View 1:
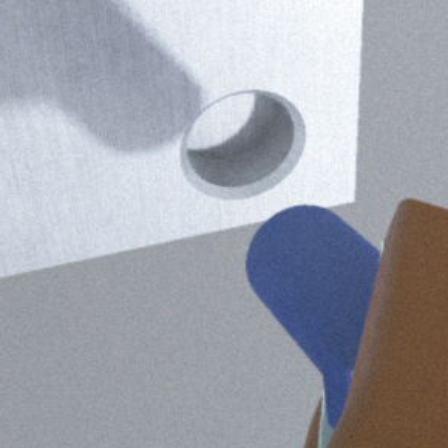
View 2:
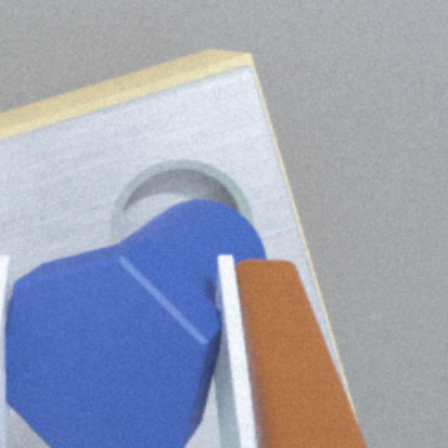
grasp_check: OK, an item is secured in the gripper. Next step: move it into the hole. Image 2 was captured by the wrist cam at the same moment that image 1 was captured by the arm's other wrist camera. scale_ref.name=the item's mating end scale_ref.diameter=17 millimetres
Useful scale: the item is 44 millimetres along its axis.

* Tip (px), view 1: (300, 258)
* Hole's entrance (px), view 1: (244, 146)
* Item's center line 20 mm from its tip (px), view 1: (352, 310)
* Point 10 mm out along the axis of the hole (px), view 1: (263, 180)
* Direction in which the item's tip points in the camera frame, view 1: [-0.43, -0.34, 0.84]
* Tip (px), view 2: (202, 264)
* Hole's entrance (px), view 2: (181, 230)
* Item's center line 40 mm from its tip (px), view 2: (107, 356)
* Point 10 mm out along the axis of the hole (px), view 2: (185, 241)
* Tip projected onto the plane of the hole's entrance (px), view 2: (189, 230)
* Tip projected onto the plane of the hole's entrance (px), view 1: (242, 152)
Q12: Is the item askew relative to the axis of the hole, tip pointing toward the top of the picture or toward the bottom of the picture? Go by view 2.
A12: Up
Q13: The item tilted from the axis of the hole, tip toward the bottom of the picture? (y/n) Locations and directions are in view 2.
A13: No
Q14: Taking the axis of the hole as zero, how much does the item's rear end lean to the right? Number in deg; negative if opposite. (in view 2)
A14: -18
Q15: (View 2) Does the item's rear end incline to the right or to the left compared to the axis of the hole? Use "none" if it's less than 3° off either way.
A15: Left
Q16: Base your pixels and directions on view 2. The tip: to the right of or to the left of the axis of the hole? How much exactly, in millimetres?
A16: Right, 1.1 mm
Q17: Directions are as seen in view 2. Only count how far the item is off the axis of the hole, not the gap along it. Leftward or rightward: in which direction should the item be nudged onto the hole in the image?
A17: Leftward
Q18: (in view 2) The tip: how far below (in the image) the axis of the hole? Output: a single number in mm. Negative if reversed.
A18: 0.0
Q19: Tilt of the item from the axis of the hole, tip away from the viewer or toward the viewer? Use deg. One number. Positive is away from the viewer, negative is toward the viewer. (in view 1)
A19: 16
